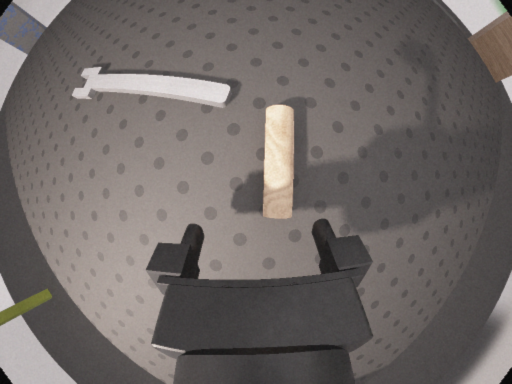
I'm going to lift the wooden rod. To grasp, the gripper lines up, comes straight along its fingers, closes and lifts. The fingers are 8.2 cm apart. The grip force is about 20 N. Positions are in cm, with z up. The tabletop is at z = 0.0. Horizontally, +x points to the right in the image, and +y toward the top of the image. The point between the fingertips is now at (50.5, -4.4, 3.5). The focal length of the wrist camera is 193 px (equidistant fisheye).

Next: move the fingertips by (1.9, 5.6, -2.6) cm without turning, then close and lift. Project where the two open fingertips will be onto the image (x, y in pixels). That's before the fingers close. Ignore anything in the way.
(232, 161) and (323, 159)

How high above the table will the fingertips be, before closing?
0.9 cm

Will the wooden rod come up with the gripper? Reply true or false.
true

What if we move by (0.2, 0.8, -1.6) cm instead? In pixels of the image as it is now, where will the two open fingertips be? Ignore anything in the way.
(211, 218) and (309, 214)

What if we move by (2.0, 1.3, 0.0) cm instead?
(229, 215) and (335, 209)

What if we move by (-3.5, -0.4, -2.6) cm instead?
(176, 228) and (264, 226)

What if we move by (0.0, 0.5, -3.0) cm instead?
(212, 218) and (302, 215)
